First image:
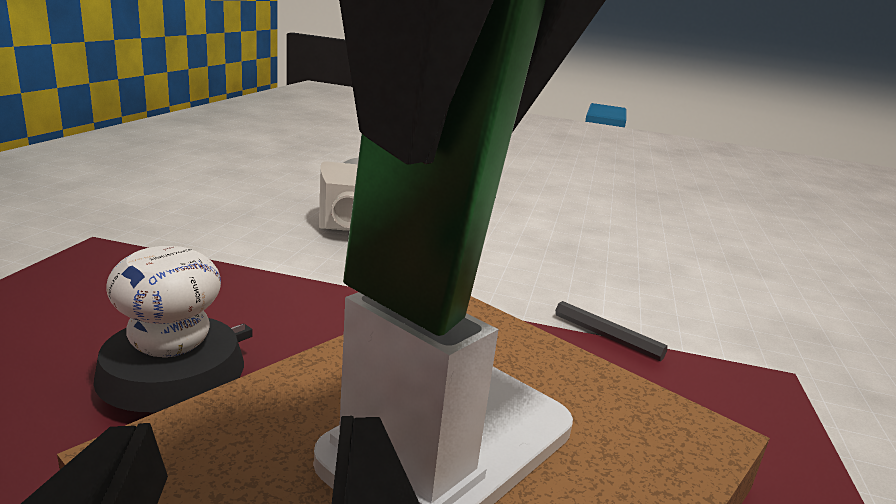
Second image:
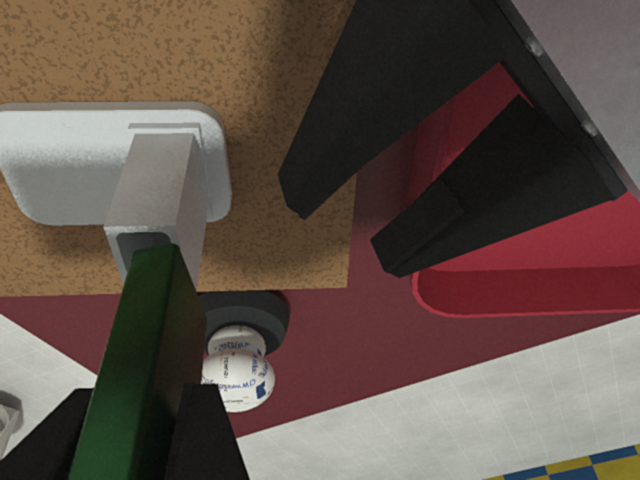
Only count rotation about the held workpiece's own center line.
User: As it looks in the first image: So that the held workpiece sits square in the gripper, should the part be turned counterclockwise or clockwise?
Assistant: Clockwise
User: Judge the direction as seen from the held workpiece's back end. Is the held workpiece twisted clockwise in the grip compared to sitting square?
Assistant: No
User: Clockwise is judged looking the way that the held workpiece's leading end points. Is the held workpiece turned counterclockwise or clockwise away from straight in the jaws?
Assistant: Counterclockwise
